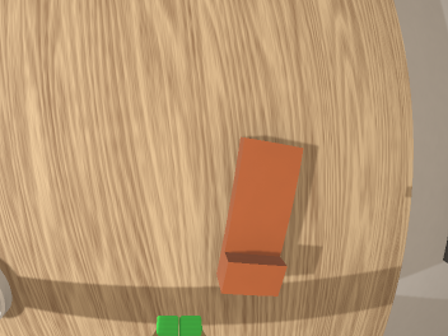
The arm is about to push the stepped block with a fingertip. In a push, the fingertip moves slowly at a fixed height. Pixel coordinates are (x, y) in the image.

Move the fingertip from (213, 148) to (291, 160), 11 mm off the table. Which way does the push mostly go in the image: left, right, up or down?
right

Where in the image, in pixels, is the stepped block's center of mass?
(257, 229)

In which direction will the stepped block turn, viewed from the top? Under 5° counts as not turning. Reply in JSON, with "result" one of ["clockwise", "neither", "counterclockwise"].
{"result": "clockwise"}
